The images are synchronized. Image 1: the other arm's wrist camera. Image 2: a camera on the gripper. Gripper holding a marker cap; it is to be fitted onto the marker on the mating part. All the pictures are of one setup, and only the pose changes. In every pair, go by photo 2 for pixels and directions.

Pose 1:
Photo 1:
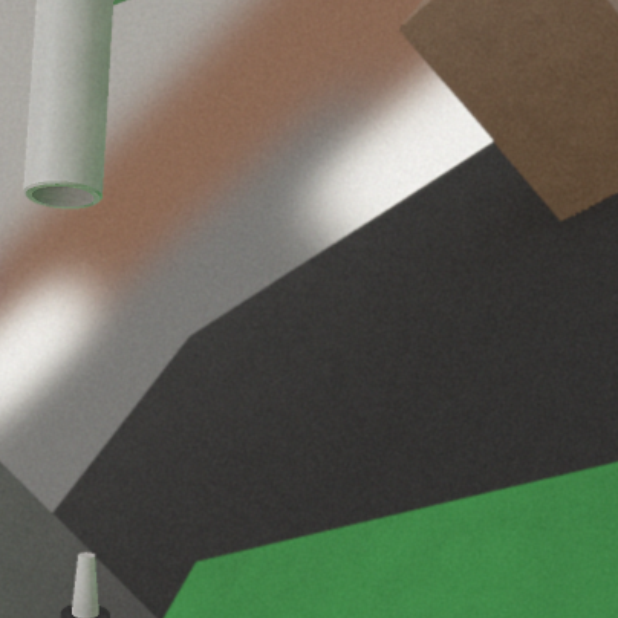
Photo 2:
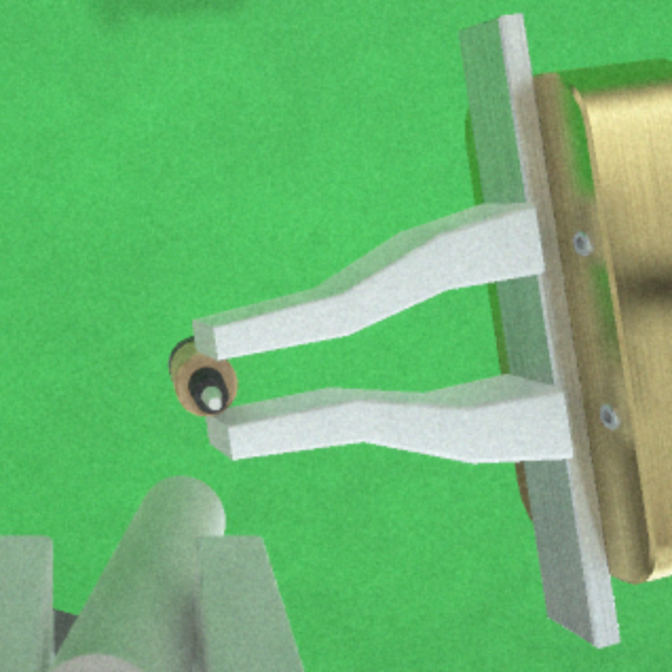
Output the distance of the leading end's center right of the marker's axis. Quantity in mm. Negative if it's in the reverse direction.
-8.4
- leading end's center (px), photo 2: (182, 518)
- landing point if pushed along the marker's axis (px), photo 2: (167, 436)

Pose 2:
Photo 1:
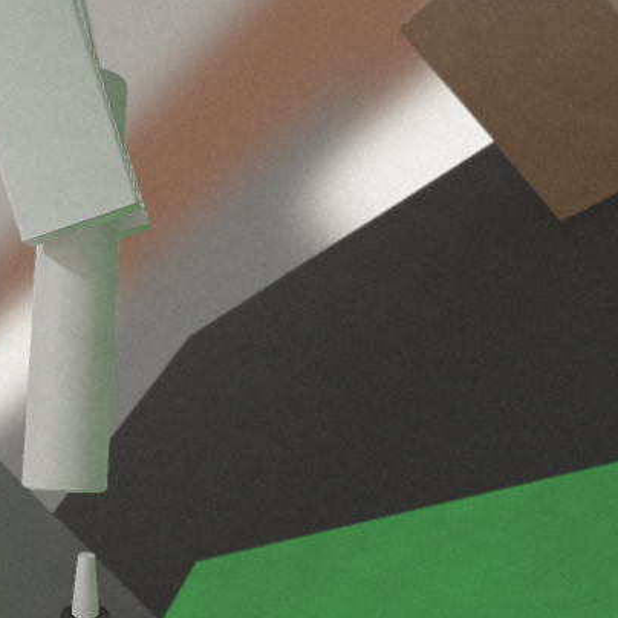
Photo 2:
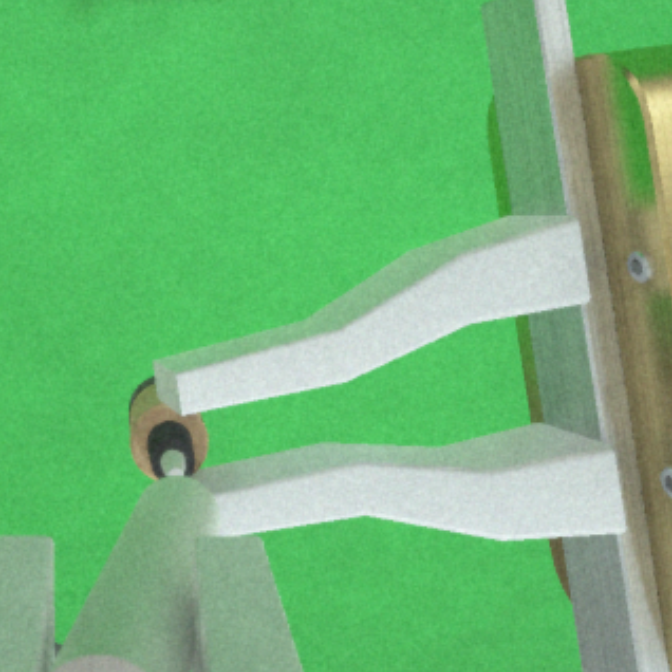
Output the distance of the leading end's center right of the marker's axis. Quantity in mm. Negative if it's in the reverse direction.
-0.7
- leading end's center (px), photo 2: (178, 518)
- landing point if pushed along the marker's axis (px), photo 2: (174, 499)

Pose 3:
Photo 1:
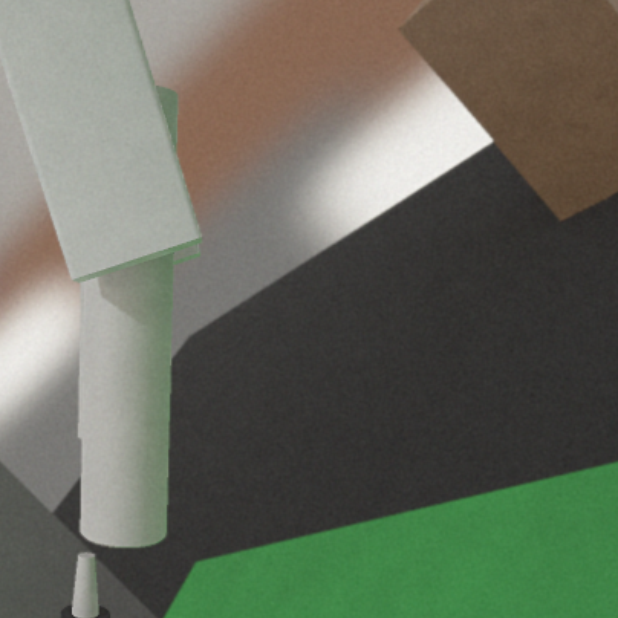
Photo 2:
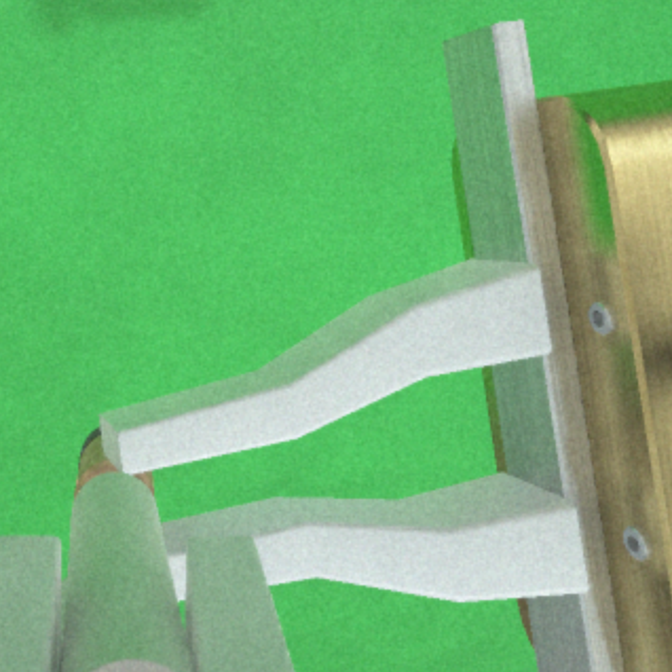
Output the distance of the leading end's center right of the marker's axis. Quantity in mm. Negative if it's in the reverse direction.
+0.1
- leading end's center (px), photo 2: (114, 514)
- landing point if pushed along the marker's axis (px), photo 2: (114, 507)
